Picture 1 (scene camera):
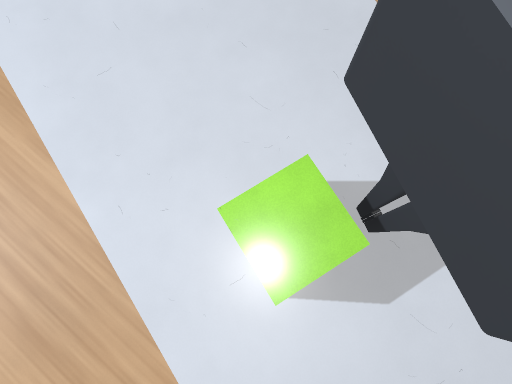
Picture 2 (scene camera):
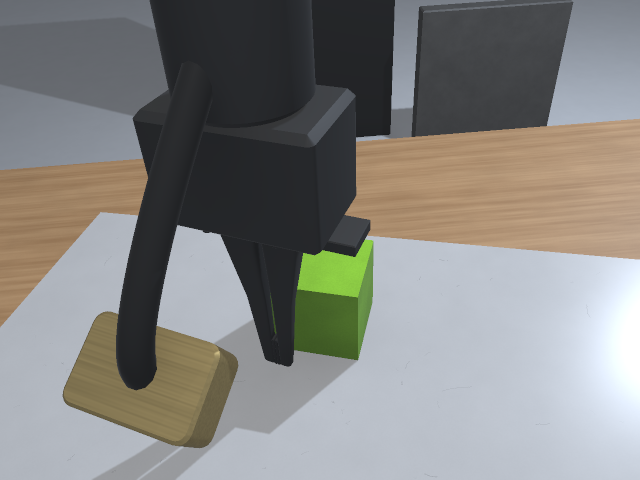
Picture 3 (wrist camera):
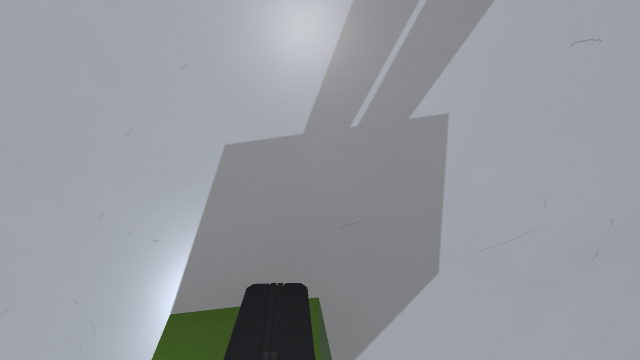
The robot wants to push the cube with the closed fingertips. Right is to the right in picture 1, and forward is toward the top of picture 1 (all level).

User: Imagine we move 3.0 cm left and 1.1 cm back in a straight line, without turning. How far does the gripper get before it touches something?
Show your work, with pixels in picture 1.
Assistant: Path of the gripper's tip: (365, 218) to (313, 238)
Height above the table: 1.1 cm to 1.1 cm
After 1.5 cm, a finger hits the cube at (366, 241).
Answer: About 1.5 cm
